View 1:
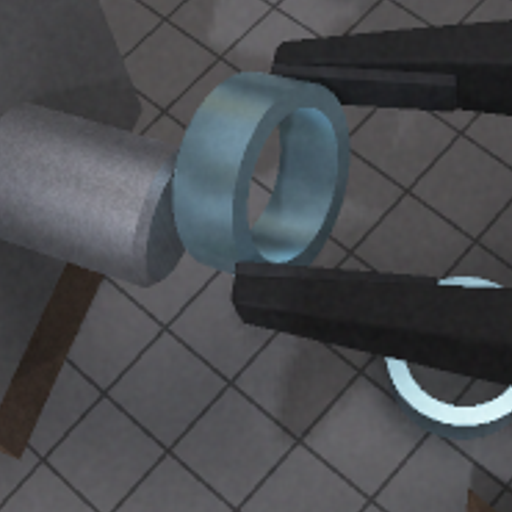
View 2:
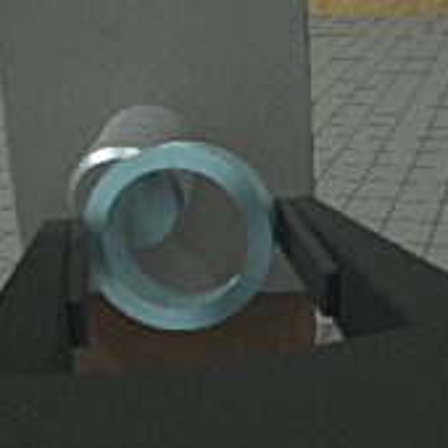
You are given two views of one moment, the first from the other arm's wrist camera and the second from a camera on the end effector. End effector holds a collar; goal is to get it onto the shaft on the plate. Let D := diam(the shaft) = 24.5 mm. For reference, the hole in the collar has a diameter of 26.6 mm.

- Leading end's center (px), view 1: [236, 170]
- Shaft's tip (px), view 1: [175, 221]
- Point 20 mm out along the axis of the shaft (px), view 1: [285, 256]
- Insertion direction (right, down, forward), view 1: [-0.94, -0.30, 0.18]
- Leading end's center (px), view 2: [188, 228]
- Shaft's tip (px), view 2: [124, 205]
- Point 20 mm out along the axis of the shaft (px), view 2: [102, 249]
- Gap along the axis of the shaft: 5.1 mm
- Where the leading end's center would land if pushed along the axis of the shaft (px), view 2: [191, 217]
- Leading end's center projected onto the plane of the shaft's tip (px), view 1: [209, 162]
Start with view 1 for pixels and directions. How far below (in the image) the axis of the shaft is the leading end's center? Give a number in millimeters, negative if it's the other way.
-11.3
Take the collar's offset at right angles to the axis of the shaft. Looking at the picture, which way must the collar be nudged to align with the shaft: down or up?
Down
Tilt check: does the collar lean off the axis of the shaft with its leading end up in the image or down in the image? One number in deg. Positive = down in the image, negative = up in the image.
+1
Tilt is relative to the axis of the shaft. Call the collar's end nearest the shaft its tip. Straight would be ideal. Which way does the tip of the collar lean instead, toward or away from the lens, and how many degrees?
Away from the lens, 17°
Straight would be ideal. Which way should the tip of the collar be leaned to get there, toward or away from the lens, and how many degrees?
Toward the lens, 17°
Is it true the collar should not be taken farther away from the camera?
Yes
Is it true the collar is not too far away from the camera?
No
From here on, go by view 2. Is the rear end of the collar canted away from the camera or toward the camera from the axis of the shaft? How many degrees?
13° toward
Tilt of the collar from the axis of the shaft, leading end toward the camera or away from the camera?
Away
